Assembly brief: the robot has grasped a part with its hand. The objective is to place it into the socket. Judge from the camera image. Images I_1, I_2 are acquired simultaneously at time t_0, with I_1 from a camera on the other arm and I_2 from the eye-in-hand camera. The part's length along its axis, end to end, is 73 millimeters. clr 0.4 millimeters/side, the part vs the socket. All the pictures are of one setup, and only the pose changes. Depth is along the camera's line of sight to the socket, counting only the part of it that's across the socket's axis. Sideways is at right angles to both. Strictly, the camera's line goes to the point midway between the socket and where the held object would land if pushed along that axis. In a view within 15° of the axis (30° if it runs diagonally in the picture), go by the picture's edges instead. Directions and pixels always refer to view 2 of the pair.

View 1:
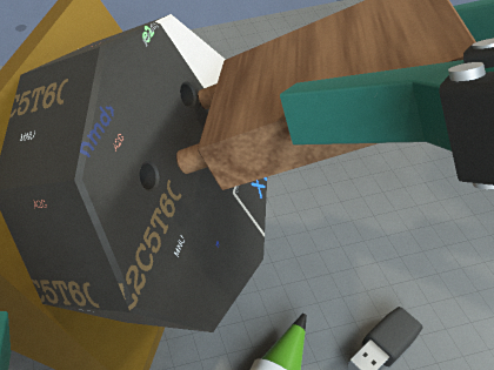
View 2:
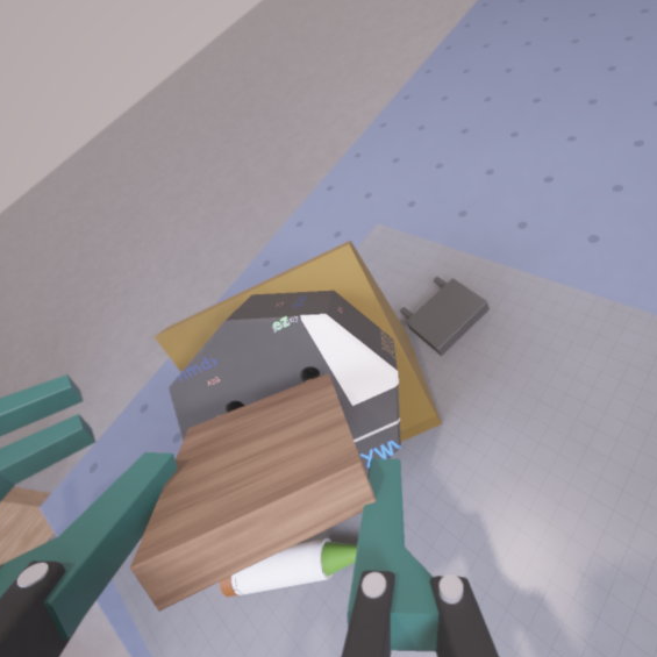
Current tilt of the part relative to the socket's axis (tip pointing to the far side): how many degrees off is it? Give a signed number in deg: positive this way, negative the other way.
+12
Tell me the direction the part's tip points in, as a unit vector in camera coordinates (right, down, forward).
[-0.32, -0.21, 0.92]

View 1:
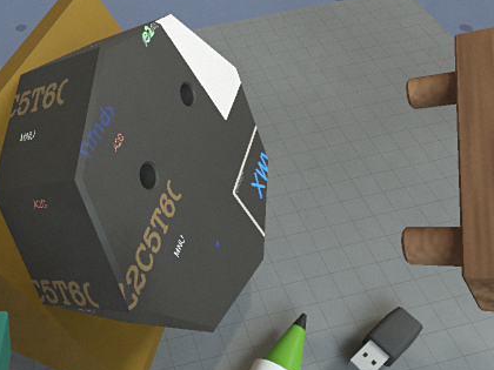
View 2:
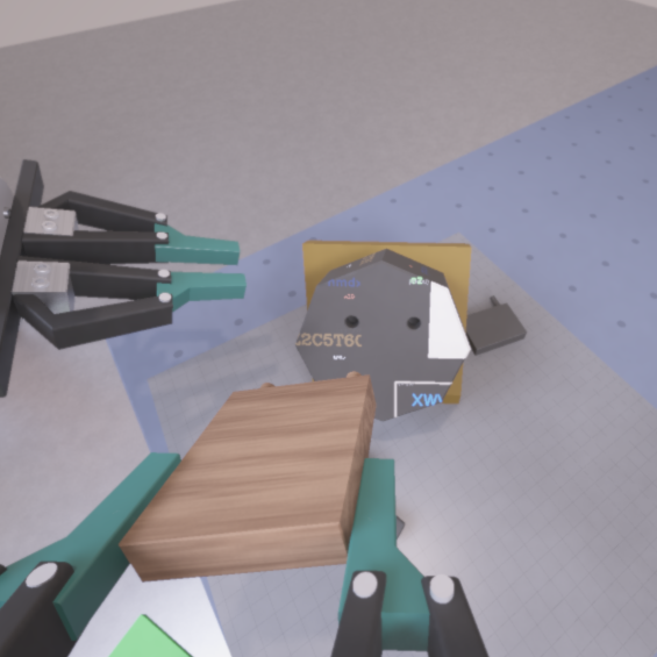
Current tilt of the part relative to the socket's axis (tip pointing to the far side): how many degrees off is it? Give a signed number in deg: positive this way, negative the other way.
-3
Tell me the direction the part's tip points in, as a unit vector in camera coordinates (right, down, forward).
[0.01, -0.39, 0.92]

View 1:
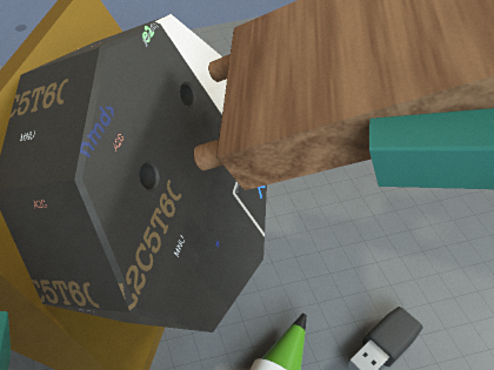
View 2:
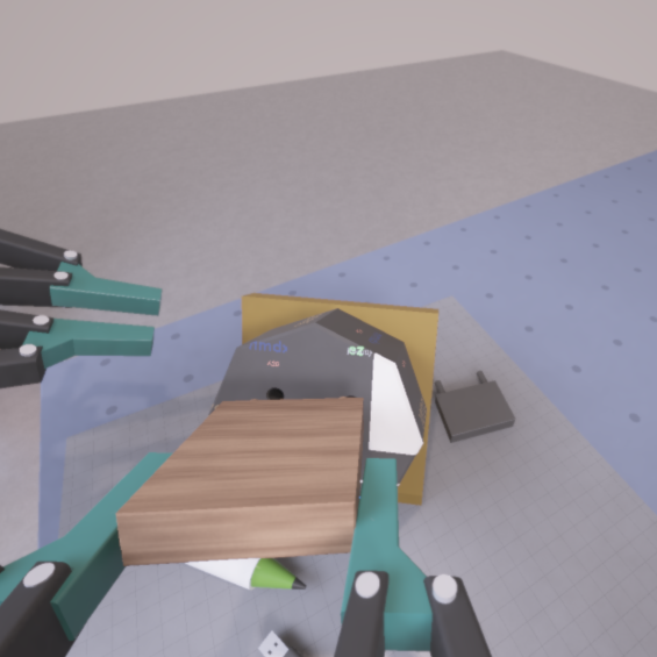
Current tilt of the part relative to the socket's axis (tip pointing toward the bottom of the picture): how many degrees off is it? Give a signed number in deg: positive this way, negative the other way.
0
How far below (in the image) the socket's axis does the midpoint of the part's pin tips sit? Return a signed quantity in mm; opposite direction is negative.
-5.2
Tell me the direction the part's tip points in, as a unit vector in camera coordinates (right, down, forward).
[-0.08, -0.18, 0.98]

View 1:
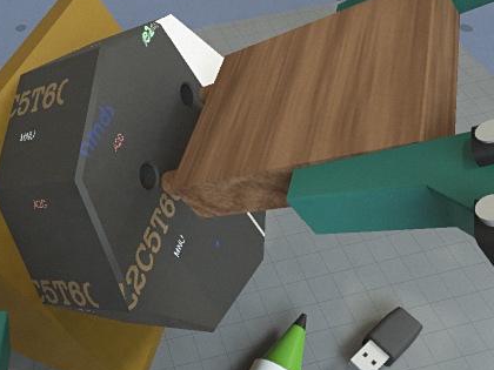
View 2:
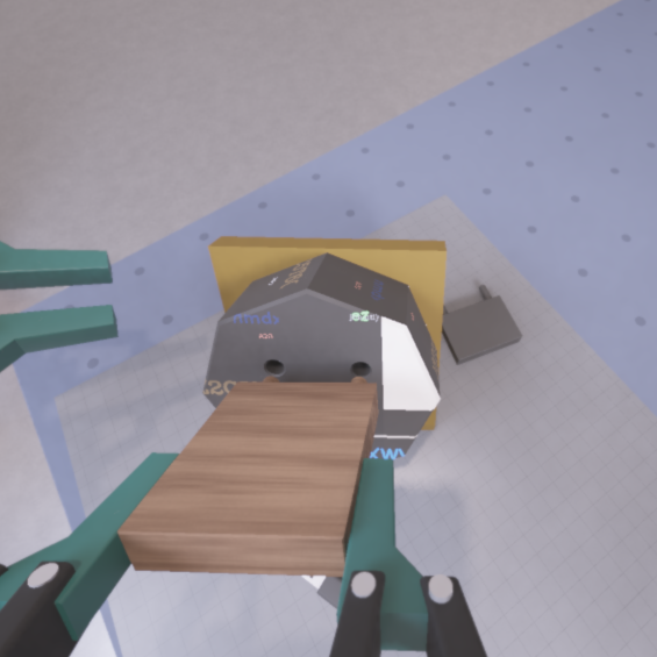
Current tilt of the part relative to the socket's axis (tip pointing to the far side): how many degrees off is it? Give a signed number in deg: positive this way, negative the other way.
+6
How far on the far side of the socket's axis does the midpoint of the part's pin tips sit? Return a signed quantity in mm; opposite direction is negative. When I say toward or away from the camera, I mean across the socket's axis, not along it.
+2.9
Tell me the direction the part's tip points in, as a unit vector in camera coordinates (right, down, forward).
[0.04, -0.40, 0.92]

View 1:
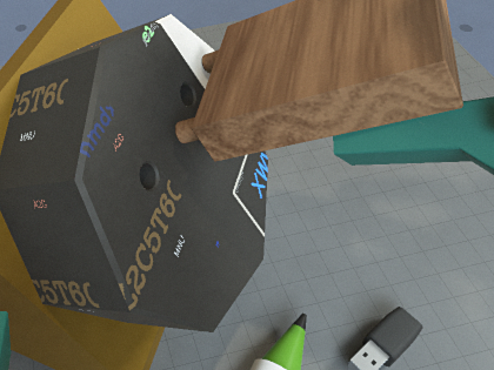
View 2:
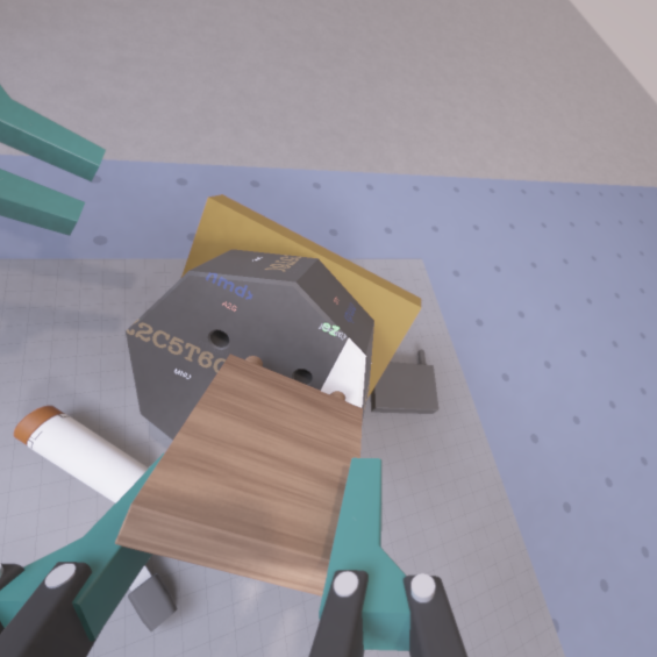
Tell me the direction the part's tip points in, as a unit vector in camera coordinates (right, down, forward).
[-0.08, -0.42, 0.90]

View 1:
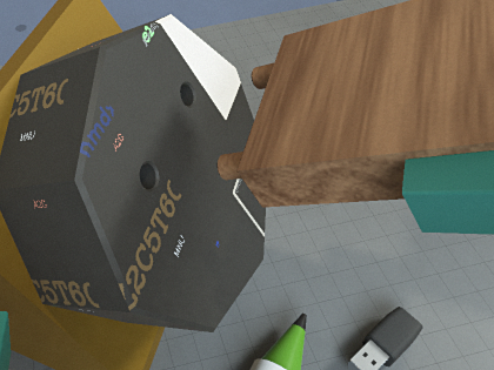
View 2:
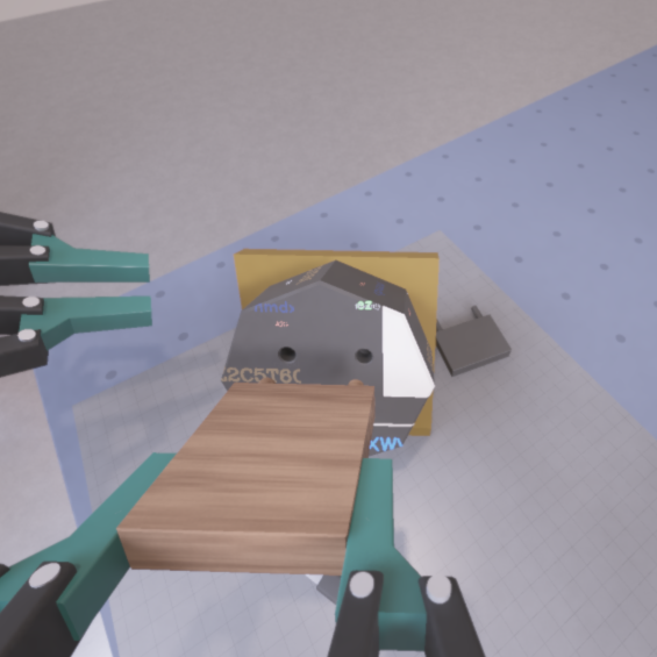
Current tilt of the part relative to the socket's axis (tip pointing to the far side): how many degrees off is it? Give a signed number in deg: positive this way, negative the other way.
0
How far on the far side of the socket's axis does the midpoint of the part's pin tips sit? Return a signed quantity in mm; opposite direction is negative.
0.0
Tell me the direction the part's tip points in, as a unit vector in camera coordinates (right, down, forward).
[0.02, -0.37, 0.93]
